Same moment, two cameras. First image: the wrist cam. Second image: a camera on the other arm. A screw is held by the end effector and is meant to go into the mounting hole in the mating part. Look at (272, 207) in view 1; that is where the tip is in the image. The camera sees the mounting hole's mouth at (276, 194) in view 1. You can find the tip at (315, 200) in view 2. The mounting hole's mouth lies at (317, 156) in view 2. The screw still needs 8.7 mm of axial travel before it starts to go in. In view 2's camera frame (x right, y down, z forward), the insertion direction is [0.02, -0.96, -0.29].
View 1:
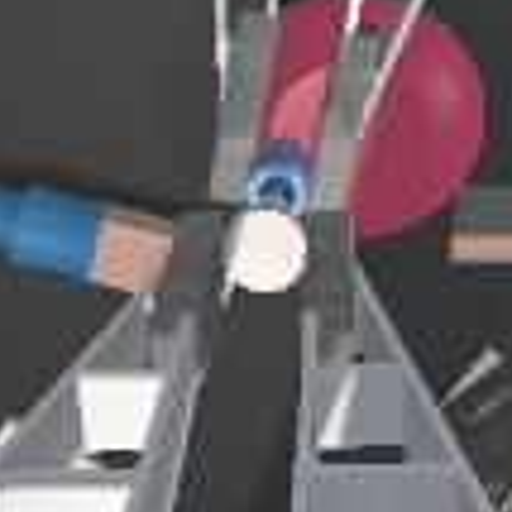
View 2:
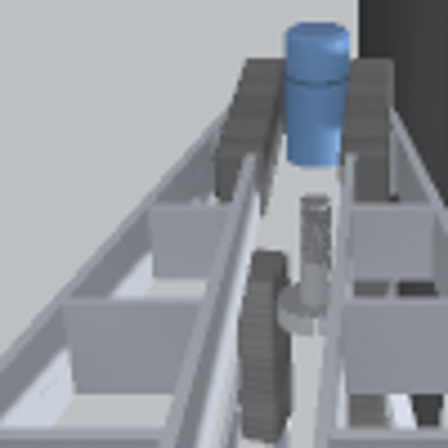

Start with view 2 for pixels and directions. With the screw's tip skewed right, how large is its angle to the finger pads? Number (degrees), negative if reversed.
0
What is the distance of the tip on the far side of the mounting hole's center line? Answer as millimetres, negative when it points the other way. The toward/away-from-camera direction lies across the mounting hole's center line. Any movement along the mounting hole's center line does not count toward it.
0
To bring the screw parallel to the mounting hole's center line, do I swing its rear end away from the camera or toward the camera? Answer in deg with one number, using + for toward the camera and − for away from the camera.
0
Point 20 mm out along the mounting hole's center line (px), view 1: (271, 227)
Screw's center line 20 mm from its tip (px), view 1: (265, 243)
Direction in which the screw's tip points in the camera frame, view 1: [-0.02, -0.30, 0.95]
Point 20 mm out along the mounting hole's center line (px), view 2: (317, 256)
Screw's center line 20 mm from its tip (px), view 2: (314, 297)
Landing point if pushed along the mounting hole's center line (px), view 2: (315, 156)
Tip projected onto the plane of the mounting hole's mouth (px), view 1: (274, 194)
